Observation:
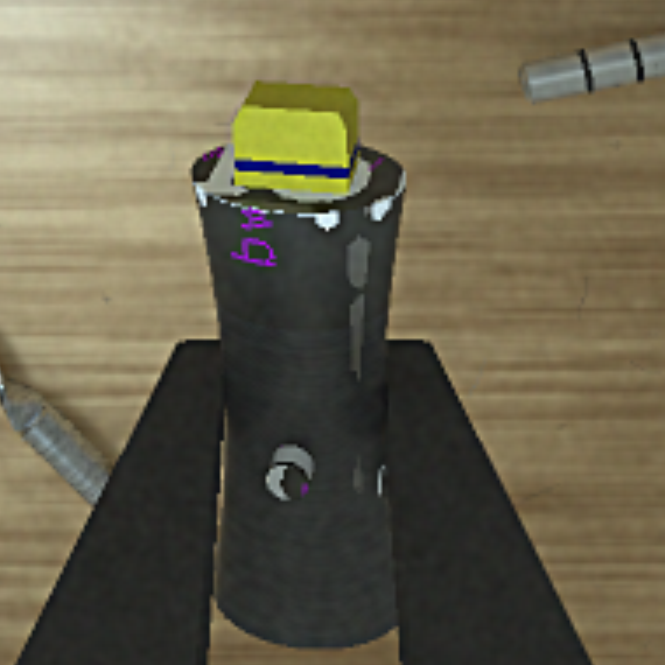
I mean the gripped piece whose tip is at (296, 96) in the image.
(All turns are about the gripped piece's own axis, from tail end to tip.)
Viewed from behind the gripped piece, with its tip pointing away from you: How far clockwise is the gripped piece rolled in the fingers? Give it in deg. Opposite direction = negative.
-11
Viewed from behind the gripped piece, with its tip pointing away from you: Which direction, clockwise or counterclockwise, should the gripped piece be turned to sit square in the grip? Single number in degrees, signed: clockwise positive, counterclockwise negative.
11
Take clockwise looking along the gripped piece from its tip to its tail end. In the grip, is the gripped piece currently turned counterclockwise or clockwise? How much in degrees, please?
Clockwise, 11 degrees
